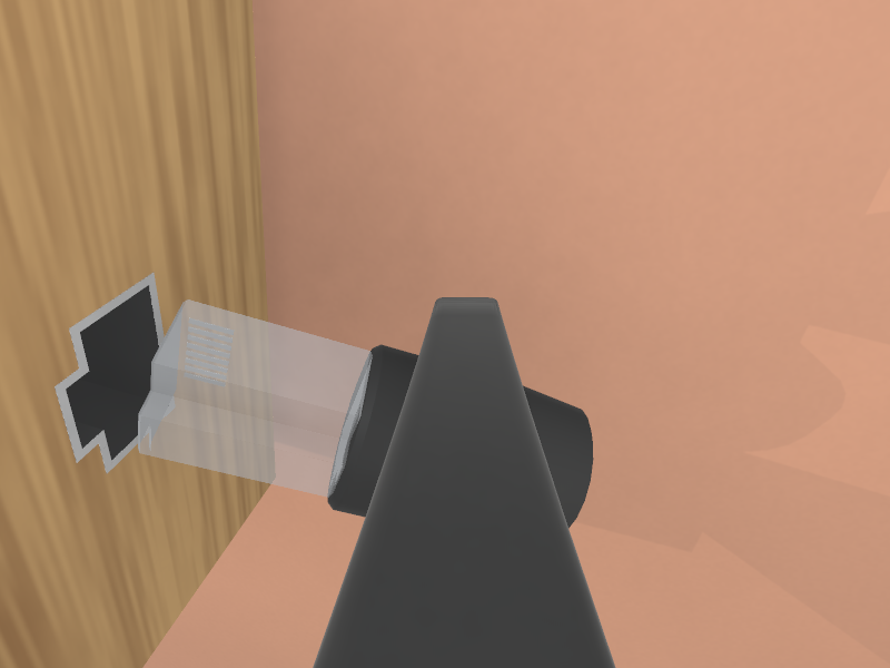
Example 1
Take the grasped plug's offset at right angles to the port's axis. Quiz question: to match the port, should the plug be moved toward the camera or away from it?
Toward it
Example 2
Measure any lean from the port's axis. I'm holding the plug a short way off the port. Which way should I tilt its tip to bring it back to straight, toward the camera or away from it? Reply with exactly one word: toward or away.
away
